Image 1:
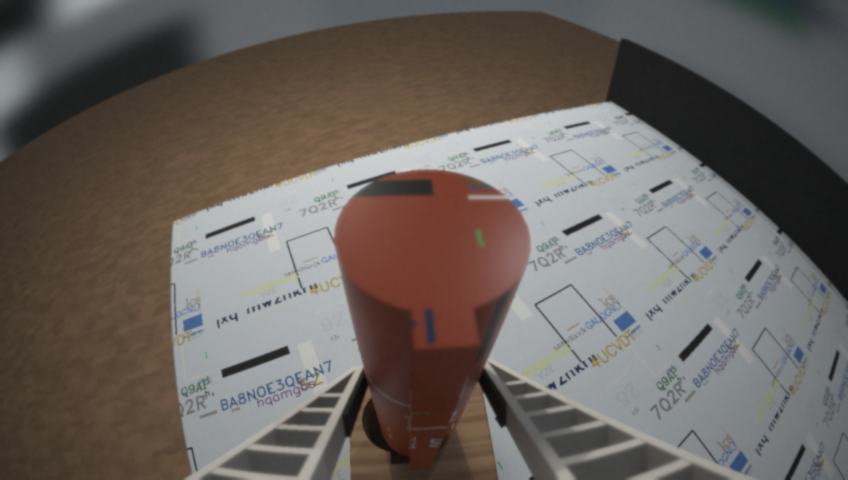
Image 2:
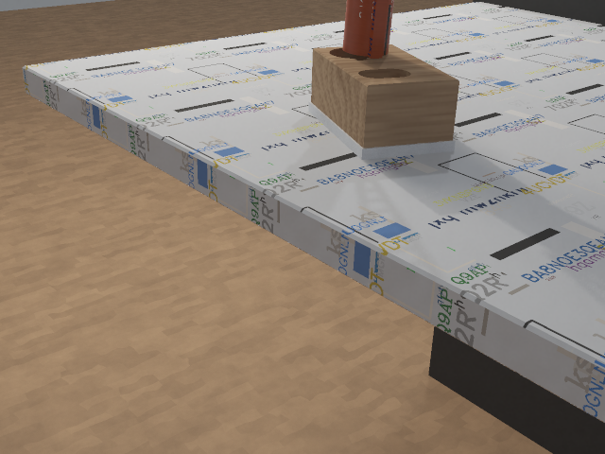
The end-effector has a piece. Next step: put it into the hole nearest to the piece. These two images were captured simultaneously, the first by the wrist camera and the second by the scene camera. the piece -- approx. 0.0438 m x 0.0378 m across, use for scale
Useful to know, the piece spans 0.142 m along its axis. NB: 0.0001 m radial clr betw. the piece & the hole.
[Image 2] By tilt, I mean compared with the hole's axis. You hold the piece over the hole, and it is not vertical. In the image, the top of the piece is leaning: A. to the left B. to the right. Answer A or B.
B
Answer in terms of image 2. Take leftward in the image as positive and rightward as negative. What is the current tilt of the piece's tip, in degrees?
2°
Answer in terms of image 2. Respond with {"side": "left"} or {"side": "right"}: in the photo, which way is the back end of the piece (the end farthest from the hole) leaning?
{"side": "right"}
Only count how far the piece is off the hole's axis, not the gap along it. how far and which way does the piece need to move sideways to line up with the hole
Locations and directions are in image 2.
10.8 mm left
